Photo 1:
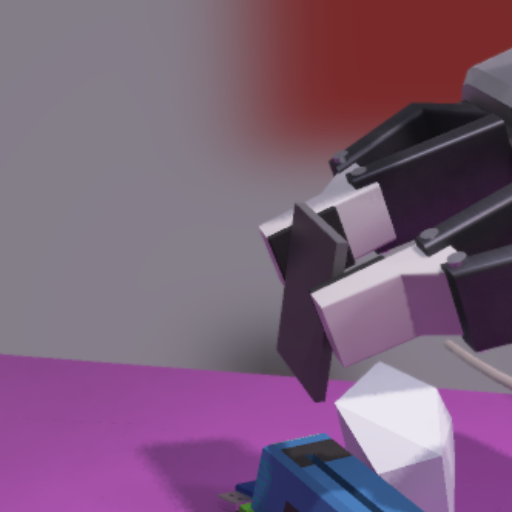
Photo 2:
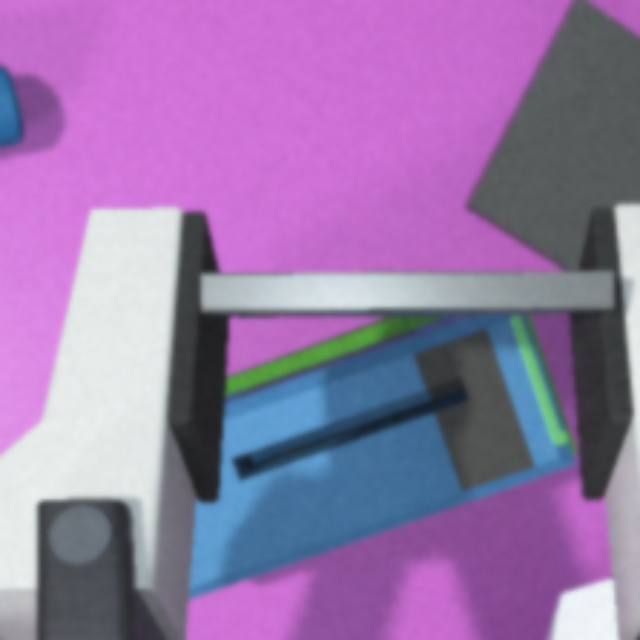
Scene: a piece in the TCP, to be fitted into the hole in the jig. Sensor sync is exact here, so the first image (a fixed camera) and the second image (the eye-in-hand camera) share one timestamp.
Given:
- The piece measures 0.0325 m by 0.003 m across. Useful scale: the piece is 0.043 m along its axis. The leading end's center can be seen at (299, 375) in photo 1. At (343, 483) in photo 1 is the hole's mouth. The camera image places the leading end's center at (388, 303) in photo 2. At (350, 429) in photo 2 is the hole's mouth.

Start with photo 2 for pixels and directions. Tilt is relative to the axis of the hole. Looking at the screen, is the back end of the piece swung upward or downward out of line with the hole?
upward
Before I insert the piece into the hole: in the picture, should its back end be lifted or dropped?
Dropped
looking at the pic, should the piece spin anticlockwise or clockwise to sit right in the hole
anticlockwise
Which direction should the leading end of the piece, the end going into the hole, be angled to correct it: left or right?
right
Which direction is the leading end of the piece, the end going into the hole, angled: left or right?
left
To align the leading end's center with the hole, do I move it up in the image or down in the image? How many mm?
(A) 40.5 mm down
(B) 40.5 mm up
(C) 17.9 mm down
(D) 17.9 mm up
C
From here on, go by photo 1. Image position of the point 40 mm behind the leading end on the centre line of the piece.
(318, 232)
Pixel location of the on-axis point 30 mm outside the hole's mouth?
(366, 390)
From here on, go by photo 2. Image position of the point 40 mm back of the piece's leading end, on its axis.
(406, 291)
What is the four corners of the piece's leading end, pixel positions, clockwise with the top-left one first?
(240, 290), (535, 288), (535, 315), (240, 318)
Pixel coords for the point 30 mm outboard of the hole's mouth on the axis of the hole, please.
(340, 463)
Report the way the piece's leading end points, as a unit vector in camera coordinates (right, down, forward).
[-0.04, -0.02, 1.00]
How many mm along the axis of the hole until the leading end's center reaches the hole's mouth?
31.1 mm
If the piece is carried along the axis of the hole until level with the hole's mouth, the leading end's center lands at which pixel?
(390, 295)
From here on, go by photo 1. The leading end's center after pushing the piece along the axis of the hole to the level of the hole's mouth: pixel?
(278, 473)
